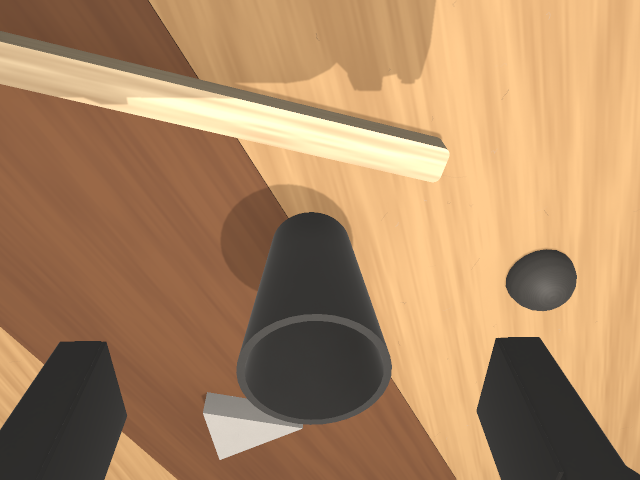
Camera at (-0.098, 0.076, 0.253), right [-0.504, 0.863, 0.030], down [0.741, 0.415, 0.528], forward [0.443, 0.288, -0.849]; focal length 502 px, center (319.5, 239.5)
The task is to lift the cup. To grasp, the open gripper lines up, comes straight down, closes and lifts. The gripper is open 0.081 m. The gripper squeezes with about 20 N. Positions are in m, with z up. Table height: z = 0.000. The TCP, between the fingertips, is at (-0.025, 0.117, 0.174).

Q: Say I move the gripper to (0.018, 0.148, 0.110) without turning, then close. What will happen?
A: The fingers miss it, and close on air.

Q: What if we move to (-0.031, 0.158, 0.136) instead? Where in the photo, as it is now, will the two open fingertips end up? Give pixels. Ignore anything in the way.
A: (297, 315) and (562, 313)

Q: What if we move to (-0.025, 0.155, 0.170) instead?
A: (274, 419) and (596, 414)
